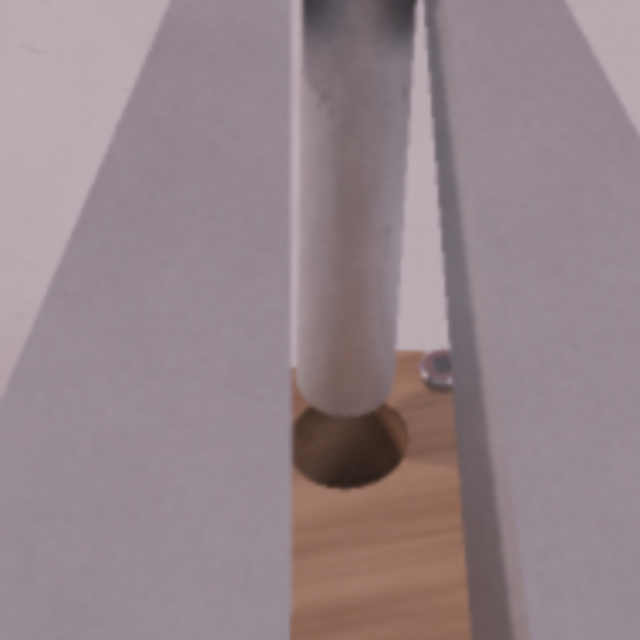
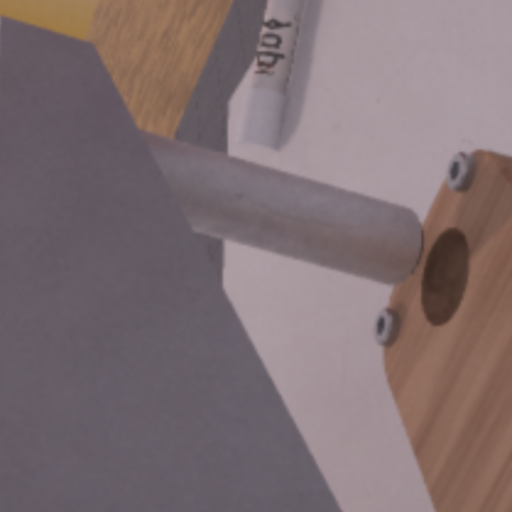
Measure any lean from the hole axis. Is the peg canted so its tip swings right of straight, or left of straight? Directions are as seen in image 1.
Left
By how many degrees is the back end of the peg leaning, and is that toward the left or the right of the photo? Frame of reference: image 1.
5°, toward the right.
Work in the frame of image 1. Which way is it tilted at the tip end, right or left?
left
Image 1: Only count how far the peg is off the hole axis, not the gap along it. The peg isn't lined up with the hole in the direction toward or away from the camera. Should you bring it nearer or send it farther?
Nearer
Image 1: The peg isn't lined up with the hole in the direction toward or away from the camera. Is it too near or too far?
Too far
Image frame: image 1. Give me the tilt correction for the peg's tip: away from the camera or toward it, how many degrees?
Toward the camera, 6°
